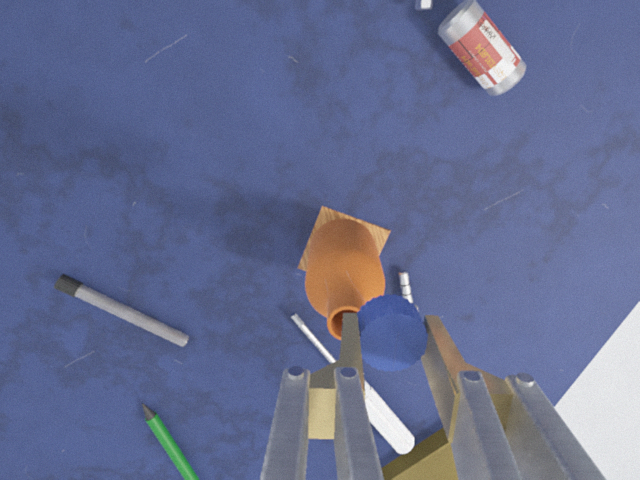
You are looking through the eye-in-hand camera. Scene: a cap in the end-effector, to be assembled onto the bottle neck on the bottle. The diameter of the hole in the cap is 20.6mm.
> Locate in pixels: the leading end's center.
(387, 322)
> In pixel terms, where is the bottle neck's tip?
(347, 324)
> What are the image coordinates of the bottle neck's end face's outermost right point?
(367, 321)
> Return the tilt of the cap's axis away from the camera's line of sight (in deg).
35.6°
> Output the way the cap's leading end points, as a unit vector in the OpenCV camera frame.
[-0.02, -0.39, 0.92]
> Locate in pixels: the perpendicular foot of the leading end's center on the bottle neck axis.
(349, 358)
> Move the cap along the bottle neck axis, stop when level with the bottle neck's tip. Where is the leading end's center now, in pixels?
(379, 291)
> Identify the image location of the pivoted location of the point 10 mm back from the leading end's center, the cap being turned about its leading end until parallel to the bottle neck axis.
(390, 336)
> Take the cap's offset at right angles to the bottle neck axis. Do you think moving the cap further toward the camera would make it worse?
Yes
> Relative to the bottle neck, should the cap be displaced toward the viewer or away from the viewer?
Away from the viewer
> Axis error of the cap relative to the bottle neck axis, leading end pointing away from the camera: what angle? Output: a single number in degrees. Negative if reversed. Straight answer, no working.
-2.9
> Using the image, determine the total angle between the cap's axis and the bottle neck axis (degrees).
3.7°
